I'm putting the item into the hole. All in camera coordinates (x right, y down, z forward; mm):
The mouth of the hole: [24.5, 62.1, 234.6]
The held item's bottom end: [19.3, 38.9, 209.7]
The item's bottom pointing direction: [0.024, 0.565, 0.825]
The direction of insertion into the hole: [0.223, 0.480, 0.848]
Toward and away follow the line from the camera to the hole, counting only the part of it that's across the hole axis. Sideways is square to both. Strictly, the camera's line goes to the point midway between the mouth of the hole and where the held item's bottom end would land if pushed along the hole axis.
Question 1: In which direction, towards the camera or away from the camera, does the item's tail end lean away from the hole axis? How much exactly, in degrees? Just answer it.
0°

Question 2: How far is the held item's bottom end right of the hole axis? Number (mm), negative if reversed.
5.2

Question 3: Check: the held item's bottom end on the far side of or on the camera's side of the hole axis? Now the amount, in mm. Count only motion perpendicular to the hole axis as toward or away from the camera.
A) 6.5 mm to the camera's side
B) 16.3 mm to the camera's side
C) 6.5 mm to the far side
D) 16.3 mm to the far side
C

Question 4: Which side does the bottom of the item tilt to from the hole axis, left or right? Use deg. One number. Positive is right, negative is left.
-12
